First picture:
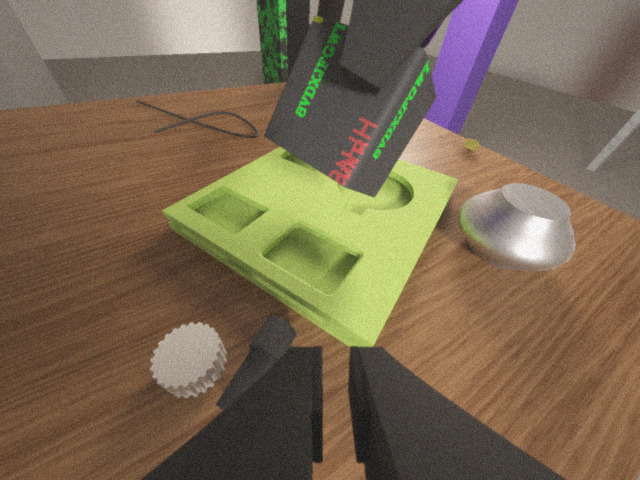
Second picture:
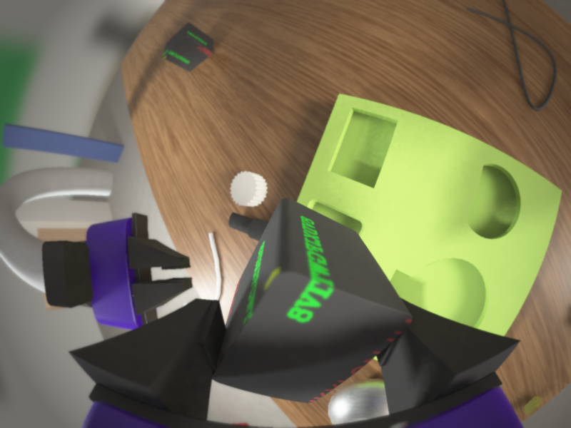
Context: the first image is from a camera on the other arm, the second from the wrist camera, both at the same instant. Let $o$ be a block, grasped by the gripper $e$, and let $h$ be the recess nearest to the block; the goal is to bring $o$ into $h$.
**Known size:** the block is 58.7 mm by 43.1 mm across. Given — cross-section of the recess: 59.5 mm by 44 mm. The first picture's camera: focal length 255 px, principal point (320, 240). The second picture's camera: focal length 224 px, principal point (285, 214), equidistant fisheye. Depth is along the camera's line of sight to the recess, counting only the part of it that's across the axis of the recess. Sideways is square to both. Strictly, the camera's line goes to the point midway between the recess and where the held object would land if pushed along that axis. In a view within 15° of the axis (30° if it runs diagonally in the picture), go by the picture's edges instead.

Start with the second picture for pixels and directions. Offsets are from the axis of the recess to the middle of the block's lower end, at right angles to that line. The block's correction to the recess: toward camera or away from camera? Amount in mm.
Away from camera, 5.8 mm.
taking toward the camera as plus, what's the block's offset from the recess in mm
+5.8 mm
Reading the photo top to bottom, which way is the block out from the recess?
Toward the bottom
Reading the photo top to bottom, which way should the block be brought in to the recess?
Toward the top
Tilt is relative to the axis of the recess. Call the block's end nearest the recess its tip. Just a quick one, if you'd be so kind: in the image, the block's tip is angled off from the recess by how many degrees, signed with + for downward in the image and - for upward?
-30°
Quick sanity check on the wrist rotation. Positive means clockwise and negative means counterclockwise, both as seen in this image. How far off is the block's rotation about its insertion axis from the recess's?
8°
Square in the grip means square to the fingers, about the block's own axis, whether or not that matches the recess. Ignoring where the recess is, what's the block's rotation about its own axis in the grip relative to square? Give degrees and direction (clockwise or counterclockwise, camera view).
27° clockwise
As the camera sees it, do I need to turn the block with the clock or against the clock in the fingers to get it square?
against
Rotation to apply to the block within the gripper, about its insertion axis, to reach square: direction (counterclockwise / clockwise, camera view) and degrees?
counterclockwise, 27°
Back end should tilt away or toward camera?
away
